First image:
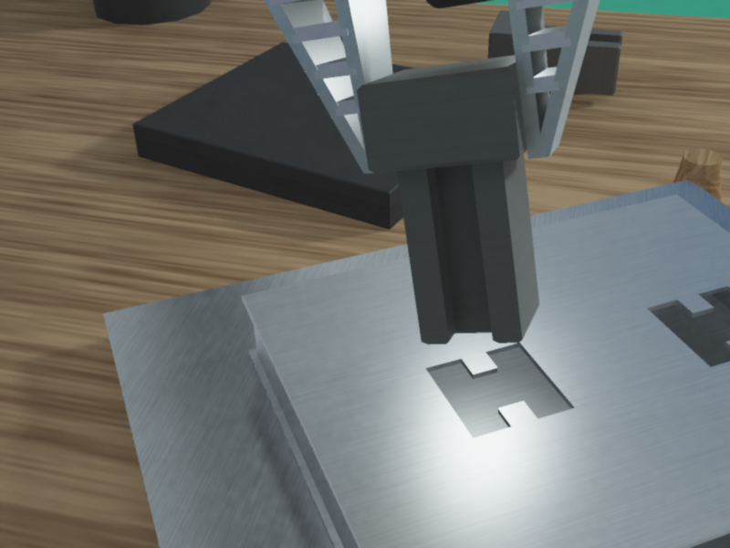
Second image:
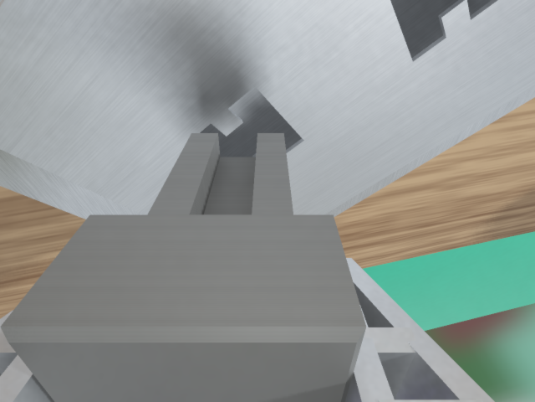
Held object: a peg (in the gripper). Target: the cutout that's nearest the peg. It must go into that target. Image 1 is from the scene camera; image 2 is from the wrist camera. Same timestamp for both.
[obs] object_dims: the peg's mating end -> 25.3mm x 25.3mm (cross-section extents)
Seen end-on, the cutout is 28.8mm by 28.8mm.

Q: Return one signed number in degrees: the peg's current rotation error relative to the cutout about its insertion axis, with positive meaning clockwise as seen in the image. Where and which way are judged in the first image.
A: 38.8
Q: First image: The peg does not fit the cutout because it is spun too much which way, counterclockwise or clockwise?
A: clockwise
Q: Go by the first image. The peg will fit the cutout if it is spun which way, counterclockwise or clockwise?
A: counterclockwise
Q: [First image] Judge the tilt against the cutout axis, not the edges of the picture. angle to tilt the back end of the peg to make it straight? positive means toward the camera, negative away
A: +17.2°
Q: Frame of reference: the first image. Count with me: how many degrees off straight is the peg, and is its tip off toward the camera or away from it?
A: 17.2 degrees, toward the camera.
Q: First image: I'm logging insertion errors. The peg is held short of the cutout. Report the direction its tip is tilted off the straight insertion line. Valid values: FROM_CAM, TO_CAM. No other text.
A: TO_CAM
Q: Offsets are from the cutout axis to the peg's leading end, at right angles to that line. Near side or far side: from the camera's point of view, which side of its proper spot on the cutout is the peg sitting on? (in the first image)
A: Far side
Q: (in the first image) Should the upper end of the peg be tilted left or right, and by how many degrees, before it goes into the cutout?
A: Right, 9.9 degrees
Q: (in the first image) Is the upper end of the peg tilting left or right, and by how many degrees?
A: Left, 9.9 degrees
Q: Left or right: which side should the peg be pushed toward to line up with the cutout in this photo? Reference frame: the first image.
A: right
